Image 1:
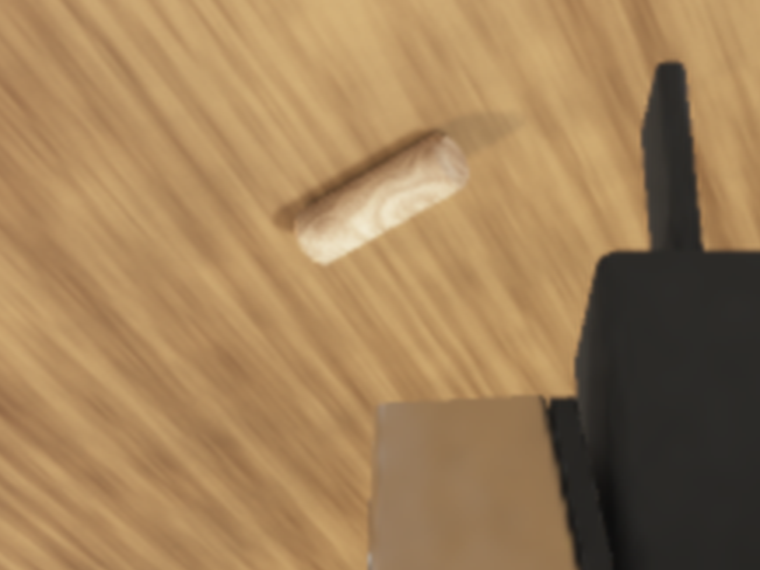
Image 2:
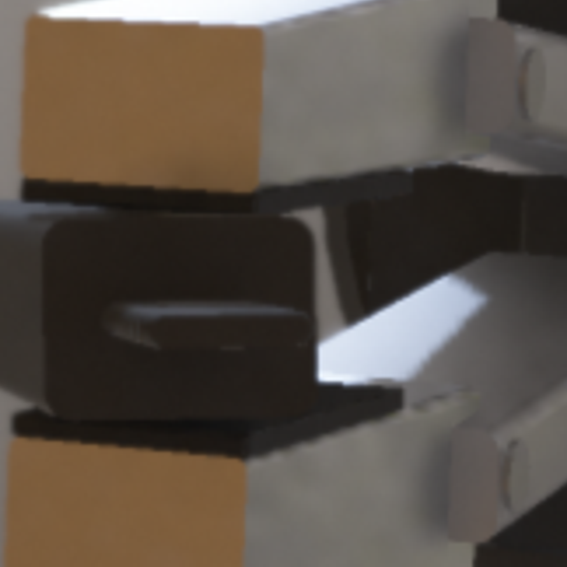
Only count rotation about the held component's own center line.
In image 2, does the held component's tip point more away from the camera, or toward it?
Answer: Toward

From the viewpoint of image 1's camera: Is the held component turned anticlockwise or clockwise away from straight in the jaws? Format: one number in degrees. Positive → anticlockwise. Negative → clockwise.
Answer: -3

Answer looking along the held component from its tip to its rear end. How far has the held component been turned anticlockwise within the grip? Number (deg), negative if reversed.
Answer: +3

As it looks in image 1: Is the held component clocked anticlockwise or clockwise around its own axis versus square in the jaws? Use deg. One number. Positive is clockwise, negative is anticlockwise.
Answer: +3

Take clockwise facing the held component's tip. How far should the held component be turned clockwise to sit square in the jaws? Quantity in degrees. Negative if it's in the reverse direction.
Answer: +3
